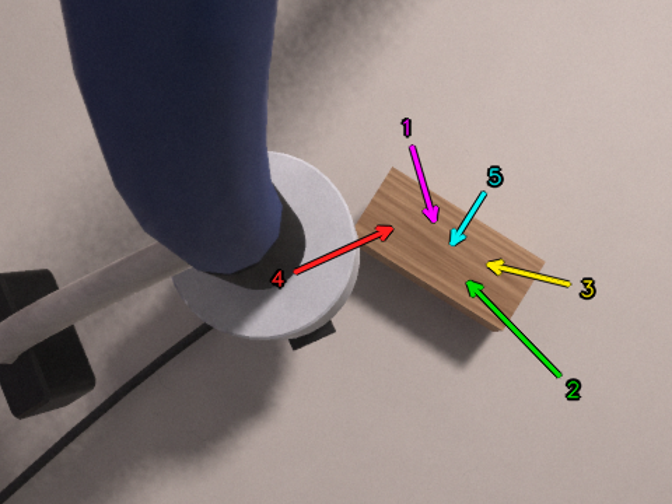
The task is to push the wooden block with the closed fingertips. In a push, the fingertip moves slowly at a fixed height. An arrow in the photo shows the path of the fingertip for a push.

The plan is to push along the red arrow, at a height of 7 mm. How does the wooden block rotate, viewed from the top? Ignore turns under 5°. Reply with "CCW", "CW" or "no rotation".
CW
